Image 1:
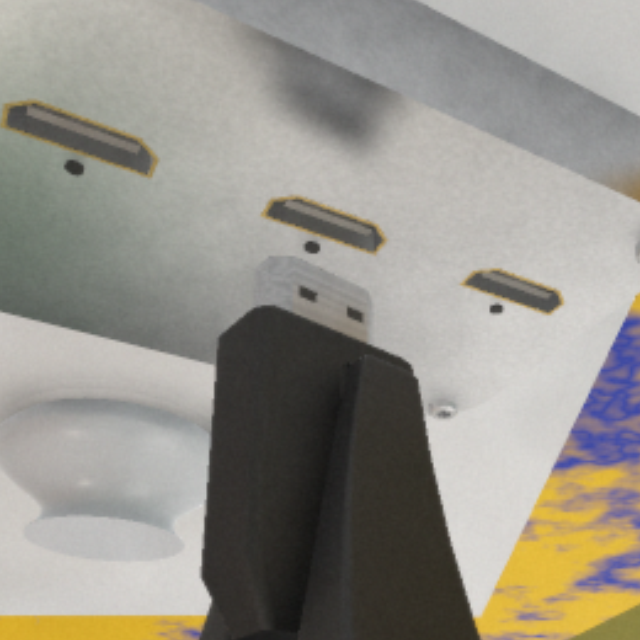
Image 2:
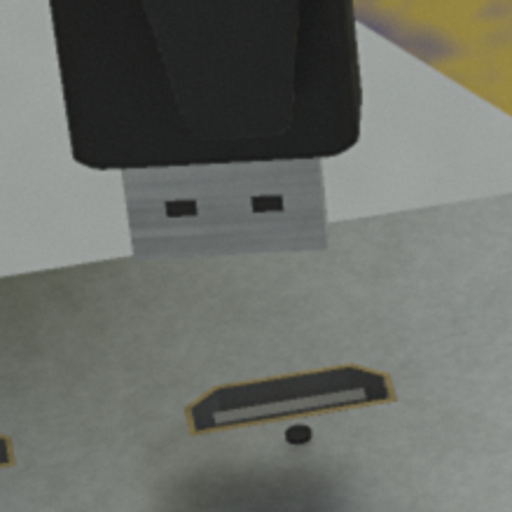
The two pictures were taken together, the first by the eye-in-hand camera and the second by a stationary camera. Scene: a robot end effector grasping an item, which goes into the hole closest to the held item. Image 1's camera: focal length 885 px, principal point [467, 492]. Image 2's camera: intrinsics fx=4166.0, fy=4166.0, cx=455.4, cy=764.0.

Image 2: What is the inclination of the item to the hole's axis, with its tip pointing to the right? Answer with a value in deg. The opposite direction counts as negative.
-1
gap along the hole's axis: 0.0114 m
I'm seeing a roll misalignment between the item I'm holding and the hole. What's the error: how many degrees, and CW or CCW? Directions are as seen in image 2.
11° CW
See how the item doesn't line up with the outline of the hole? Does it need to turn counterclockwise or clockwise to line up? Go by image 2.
counterclockwise
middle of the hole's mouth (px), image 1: [328, 223]
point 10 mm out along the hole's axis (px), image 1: [325, 293]
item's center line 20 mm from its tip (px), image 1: [316, 442]
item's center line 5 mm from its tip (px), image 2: [225, 181]
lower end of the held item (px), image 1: [320, 281]
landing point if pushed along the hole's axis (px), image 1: [324, 198]
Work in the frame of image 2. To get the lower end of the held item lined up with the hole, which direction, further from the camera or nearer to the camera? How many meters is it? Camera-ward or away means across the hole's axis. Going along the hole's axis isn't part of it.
0.0039 m nearer
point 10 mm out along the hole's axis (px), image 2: [273, 282]
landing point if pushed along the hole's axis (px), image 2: [250, 371]
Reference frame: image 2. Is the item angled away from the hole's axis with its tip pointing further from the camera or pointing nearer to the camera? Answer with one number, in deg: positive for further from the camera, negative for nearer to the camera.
-2
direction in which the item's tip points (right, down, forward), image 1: [-0.04, -0.93, 0.37]
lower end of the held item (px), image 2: [232, 241]
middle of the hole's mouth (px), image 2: [288, 396]
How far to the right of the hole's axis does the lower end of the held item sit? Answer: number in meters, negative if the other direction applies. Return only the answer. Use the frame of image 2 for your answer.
-0.0025
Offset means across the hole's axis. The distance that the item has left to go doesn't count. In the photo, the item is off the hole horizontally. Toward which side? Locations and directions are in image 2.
The left side
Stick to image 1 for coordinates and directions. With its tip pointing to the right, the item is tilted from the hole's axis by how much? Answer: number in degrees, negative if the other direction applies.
-1
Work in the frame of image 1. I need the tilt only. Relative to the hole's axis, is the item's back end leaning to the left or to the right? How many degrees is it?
1° right
